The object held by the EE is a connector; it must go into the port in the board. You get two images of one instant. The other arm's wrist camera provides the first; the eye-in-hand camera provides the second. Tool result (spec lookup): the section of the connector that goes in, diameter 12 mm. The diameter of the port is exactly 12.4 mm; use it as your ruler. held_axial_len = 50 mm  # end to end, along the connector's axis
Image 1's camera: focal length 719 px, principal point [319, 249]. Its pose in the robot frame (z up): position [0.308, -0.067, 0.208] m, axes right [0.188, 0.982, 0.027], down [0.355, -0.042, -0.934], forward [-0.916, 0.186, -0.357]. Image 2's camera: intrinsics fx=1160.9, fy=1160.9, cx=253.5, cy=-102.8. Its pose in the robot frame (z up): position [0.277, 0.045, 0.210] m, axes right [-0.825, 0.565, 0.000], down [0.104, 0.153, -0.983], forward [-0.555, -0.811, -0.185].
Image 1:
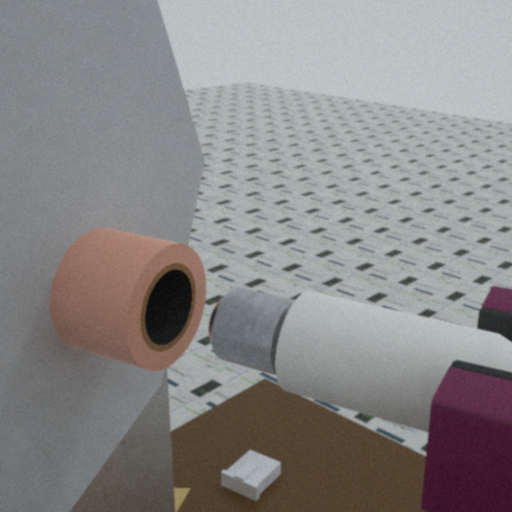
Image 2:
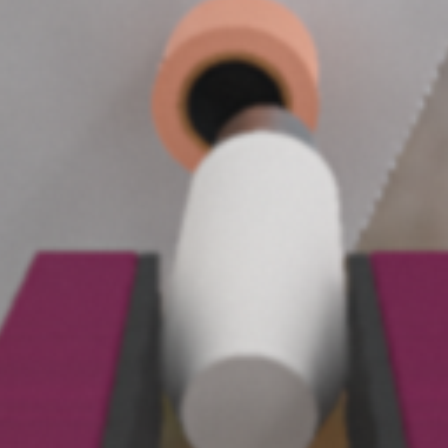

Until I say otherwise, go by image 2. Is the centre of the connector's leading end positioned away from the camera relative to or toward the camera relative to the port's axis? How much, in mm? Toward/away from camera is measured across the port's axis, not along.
2.1 mm away
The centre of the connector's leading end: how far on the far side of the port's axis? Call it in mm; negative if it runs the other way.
2.1
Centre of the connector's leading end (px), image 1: [223, 321]
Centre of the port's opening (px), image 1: [169, 307]
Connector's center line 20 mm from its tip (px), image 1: [335, 350]
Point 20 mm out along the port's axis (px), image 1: [279, 335]
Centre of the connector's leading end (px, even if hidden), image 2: [267, 149]
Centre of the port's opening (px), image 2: [235, 106]
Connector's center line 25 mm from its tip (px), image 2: [260, 253]
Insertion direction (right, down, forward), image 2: [0.04, -0.18, 0.98]
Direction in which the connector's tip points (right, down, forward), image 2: [0.04, -0.19, 0.98]
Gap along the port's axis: 7.4 mm
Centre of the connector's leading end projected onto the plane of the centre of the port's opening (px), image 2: [268, 126]
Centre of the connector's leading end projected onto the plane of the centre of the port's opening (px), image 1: [185, 311]
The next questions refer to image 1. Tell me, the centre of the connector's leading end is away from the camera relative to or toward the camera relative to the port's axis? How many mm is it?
4.9 mm away
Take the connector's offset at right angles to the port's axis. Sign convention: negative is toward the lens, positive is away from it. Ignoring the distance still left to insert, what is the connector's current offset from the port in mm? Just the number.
4.9
